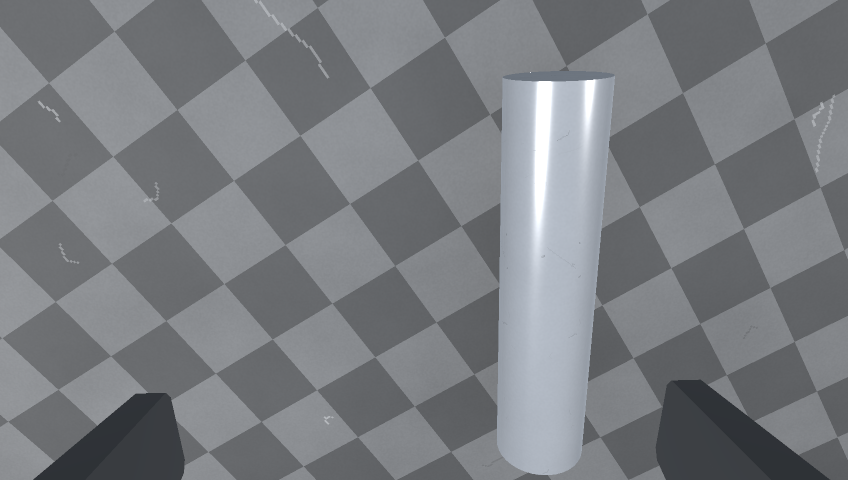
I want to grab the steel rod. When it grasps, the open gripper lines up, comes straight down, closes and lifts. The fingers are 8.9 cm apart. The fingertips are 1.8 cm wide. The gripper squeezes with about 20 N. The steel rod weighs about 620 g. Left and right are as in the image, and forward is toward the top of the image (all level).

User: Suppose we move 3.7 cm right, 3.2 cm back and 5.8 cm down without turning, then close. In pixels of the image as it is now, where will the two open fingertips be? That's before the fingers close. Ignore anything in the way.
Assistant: (393, 378) and (682, 371)

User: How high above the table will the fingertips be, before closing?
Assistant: 2.4 cm

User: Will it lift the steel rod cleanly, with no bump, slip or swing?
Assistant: No
